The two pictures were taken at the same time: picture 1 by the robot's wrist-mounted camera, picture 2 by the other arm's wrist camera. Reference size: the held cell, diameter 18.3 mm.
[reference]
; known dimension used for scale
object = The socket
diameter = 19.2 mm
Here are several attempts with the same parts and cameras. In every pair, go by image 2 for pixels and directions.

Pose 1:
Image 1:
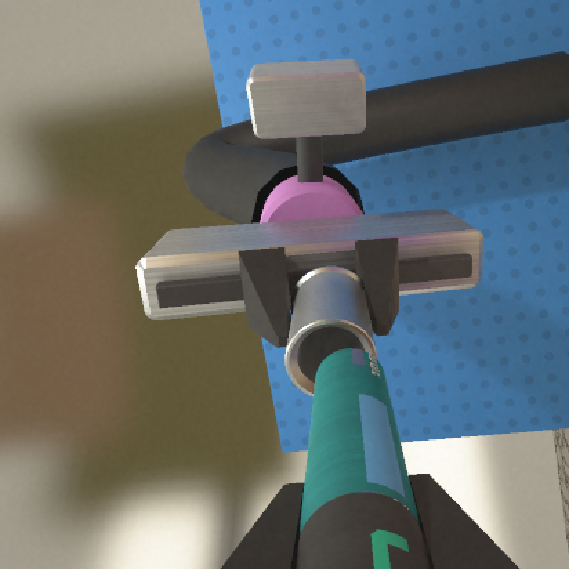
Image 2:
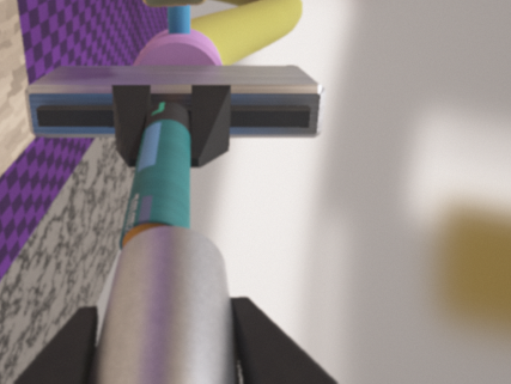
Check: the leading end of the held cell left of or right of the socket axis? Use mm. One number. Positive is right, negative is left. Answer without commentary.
-4.7
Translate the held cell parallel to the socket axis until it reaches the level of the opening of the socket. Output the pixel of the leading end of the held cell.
(151, 273)

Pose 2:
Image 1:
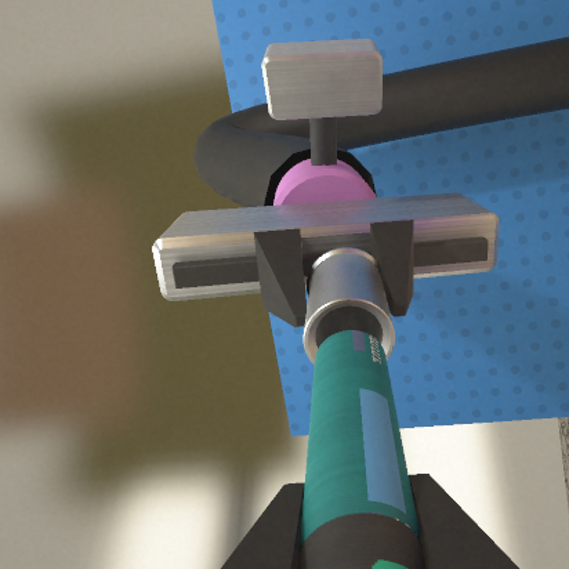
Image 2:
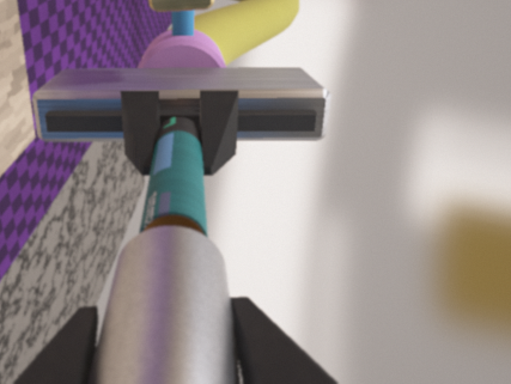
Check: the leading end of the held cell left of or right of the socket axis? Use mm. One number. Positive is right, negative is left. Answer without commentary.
0.0
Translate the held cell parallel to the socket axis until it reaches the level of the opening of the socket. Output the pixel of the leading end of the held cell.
(171, 270)

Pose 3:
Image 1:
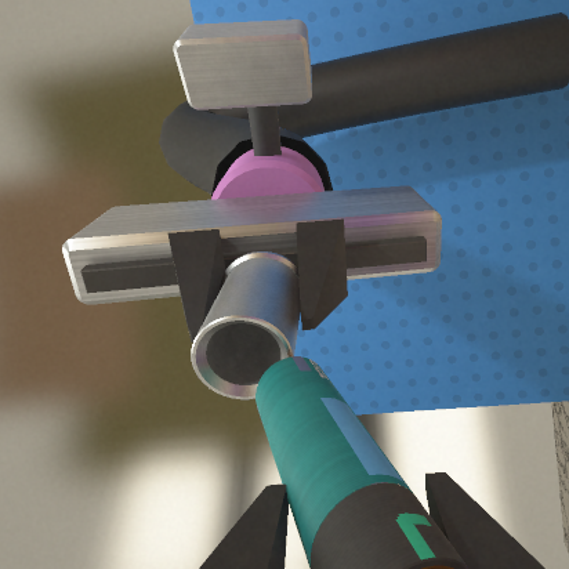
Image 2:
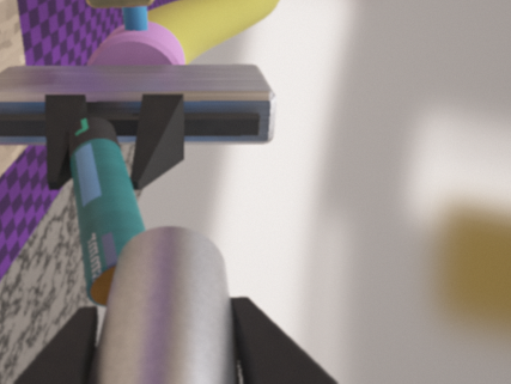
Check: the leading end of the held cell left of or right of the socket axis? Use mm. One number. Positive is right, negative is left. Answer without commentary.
-10.9
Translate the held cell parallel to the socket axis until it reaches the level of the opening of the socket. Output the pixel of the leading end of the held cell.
(121, 296)
